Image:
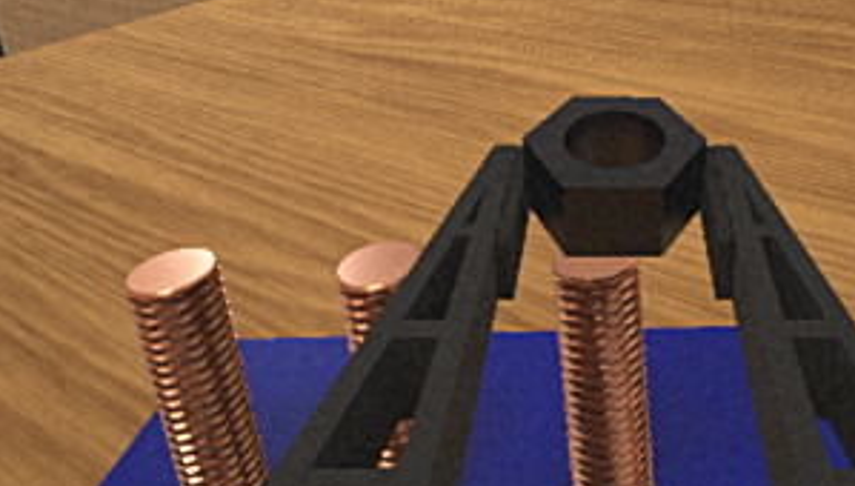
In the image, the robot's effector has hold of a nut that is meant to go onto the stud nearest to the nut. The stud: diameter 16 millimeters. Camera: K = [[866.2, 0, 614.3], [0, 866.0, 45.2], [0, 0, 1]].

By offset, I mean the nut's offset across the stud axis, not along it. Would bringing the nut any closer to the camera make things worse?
Yes

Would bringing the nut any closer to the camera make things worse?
Yes

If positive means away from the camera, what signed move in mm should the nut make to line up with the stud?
+5.6 mm

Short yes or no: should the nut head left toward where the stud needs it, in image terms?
Yes

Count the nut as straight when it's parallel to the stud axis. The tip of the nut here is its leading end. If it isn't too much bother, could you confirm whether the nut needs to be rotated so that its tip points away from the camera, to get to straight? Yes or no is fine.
No

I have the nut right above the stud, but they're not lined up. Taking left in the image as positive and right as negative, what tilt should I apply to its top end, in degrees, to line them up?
3°
